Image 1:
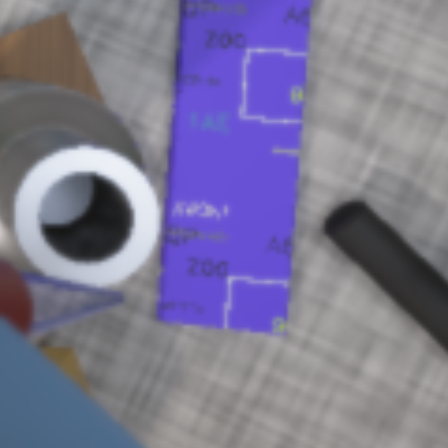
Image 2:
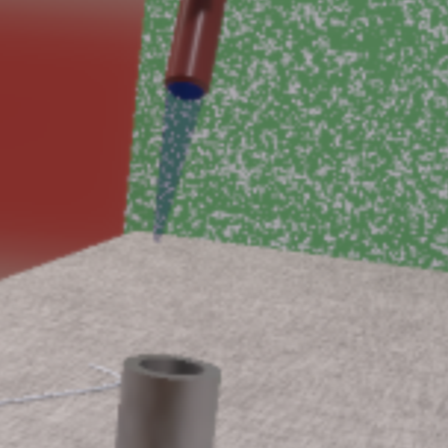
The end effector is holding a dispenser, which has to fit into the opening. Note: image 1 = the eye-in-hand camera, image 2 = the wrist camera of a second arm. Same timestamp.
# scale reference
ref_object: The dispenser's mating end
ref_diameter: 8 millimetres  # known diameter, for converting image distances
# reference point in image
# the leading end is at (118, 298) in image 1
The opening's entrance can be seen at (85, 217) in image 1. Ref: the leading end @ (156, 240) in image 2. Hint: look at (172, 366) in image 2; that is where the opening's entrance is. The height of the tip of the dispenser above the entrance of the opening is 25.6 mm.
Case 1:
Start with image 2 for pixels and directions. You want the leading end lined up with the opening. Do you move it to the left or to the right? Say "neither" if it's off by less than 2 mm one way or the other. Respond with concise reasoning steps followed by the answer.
Leading end at (156, 240), opening at (172, 366)
Gap along the axis ≈ 25.6 mm
Pushed straight in, it lands at (144, 364)
Its miss has a component of 27.5 px to the left
Scale that way ≈ 4.95 px/mm
Offset = 27.5 / 4.95 = 5.6 mm
Answer: Right

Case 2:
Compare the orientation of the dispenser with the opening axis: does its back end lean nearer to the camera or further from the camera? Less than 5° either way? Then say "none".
Further

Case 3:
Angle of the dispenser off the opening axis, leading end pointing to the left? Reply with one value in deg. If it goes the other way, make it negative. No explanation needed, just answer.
+5

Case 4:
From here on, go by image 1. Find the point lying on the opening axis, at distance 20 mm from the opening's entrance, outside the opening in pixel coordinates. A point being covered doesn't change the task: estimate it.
(112, 243)

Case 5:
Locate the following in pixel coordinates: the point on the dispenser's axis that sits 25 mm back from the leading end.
(30, 303)

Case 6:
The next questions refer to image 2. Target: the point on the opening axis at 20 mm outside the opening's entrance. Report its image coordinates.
(181, 270)

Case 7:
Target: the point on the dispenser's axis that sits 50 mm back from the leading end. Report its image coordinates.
(198, 27)

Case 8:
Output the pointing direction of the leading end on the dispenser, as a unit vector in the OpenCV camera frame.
[-0.20, 0.92, -0.33]

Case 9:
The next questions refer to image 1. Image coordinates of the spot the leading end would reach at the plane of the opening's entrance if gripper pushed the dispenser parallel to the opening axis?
(83, 256)
